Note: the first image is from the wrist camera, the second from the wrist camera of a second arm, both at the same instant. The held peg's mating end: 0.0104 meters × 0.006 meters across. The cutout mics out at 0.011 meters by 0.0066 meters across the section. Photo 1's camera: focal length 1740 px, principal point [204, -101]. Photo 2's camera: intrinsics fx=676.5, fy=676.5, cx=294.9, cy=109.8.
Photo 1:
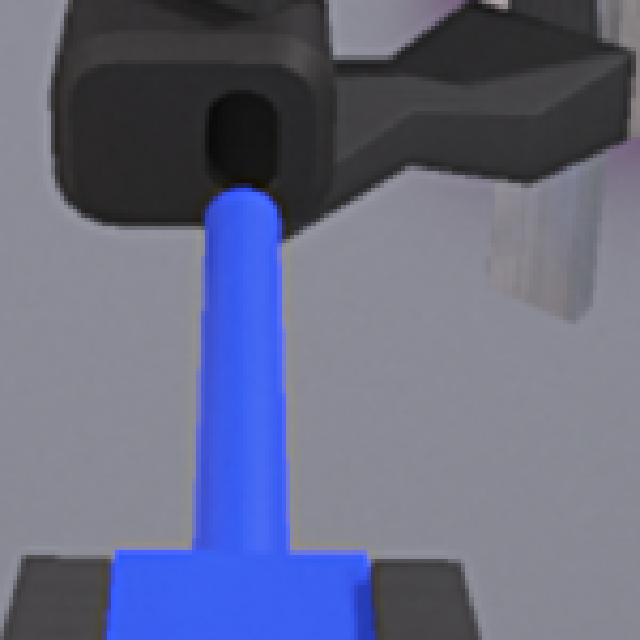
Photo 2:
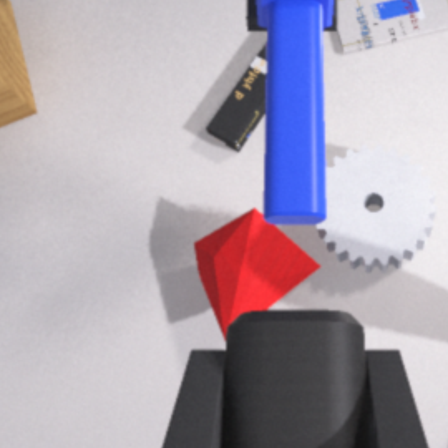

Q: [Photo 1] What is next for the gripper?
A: It's lined up and straight, so guide it straight in.
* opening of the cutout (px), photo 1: [242, 145]
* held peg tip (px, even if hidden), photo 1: [242, 241]
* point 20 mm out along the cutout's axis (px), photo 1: [241, 274]
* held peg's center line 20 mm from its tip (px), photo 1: [241, 399]
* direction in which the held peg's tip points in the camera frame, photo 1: [0.02, -0.39, 0.92]
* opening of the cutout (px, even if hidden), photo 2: [294, 317]
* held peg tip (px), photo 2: [294, 220]
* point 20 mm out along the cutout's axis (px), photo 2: [294, 193]
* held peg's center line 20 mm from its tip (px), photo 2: [294, 110]
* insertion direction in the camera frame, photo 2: [0.00, 0.89, -0.45]
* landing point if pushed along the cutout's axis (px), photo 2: [294, 317]
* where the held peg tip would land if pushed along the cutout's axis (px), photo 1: [242, 145]
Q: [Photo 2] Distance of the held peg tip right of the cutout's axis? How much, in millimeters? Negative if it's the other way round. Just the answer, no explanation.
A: 0.0
